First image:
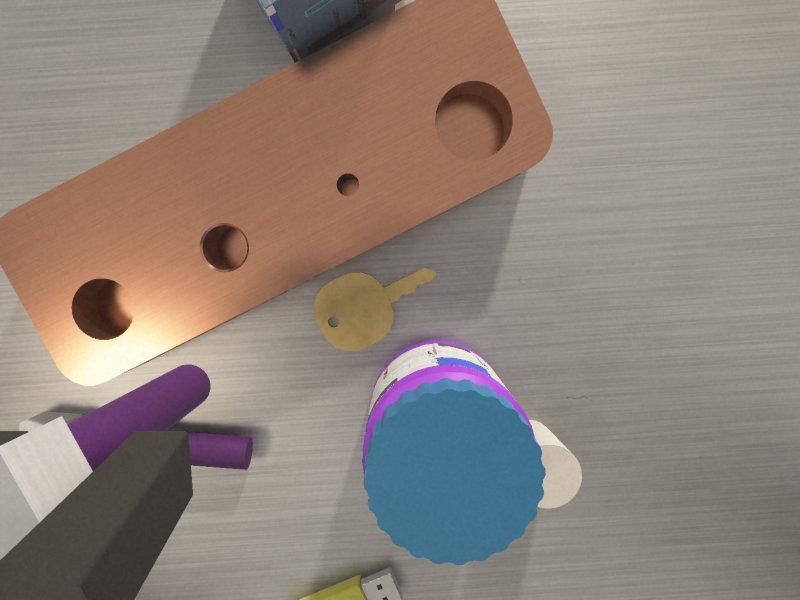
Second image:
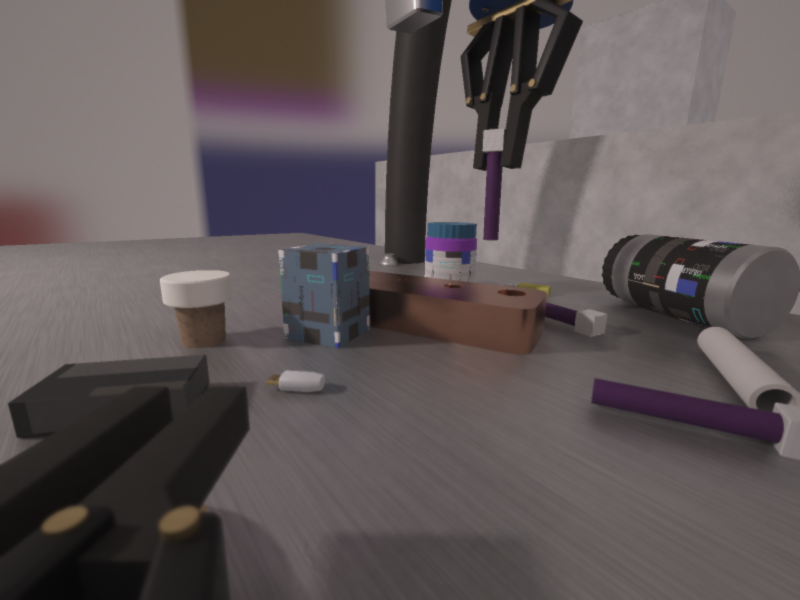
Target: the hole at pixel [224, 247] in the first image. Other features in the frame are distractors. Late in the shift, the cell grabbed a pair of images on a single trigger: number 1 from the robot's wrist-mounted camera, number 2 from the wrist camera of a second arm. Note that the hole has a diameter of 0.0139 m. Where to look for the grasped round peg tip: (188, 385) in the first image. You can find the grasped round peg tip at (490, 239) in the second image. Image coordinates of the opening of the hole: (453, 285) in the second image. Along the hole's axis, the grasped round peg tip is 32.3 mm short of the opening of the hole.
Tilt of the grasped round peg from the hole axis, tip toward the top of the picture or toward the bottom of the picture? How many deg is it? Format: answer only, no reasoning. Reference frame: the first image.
1° down

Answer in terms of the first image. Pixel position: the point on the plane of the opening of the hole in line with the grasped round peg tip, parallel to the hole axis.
(225, 361)

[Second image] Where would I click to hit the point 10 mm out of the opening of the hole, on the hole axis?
(453, 272)

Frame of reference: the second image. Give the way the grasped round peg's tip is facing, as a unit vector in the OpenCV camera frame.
[0.00, 0.97, 0.25]

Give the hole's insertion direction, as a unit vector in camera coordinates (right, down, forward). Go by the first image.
[0.00, -0.09, 1.00]

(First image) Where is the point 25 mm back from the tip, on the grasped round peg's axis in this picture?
(148, 411)

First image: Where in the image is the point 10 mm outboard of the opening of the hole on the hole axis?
(214, 247)

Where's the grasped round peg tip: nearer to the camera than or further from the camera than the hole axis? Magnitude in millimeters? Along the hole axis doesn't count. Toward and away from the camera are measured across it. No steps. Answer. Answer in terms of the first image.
12.1 mm further

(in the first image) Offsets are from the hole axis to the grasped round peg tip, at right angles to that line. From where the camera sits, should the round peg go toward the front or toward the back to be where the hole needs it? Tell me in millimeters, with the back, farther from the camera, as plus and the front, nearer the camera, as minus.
-12.1 mm

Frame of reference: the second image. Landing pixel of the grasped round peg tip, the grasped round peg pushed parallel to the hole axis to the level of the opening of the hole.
(487, 280)

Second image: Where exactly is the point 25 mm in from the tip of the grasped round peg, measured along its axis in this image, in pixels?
(492, 206)

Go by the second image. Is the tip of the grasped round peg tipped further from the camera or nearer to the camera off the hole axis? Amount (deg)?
0°

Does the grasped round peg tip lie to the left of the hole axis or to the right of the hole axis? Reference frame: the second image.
right

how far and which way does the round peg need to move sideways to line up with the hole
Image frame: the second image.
25.8 mm left
